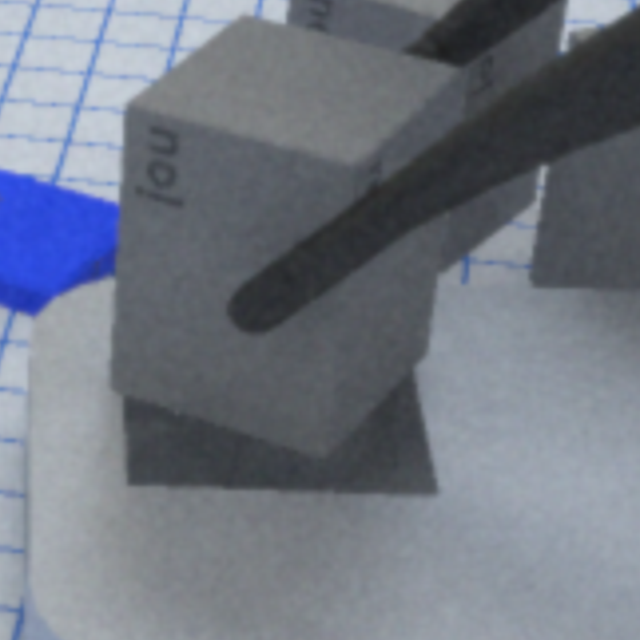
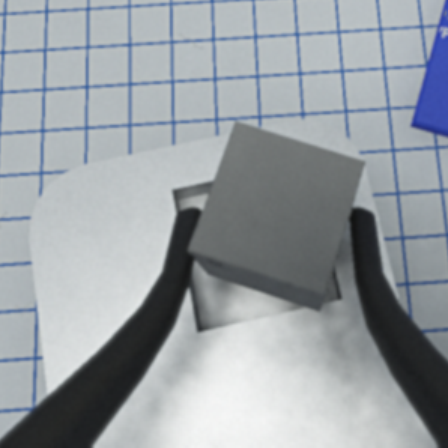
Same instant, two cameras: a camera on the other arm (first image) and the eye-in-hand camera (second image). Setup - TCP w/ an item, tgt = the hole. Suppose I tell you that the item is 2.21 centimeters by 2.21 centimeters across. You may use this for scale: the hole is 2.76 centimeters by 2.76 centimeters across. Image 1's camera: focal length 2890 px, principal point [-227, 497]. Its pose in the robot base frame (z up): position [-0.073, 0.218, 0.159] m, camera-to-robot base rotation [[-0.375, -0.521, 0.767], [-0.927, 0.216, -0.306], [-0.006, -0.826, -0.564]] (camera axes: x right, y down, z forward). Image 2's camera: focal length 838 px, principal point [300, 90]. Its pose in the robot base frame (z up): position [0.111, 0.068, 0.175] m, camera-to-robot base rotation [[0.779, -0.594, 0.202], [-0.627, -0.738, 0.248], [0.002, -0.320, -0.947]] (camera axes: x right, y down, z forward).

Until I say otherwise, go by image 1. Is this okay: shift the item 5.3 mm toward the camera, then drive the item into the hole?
No. Turn the item 30.6° counterclockwise, as seen from its upper end. Then make that move, and push it straight in.
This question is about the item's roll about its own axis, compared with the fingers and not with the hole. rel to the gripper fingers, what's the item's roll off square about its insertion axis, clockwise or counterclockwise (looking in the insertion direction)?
clockwise
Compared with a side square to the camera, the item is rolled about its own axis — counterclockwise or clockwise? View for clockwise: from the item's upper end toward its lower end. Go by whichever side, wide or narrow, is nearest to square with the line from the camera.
Clockwise
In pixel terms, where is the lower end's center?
[269, 373]
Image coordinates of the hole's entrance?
[272, 408]
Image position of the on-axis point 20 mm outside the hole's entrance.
[292, 219]
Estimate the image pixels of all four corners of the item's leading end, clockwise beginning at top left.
[108, 391], [218, 292], [427, 356], [324, 463]
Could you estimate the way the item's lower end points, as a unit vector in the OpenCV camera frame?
[0.02, 0.83, 0.56]
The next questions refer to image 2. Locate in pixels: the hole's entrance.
[255, 243]
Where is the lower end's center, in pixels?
[282, 237]
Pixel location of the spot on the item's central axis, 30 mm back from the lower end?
[278, 205]
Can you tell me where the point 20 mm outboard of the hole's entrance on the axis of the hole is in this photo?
[249, 225]
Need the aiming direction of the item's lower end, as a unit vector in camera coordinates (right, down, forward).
[0.00, 0.33, 0.94]
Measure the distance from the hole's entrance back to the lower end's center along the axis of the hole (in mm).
0.5 mm
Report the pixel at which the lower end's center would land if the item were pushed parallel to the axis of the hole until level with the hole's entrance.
[282, 237]
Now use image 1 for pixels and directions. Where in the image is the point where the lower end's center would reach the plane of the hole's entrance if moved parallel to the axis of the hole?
[268, 378]
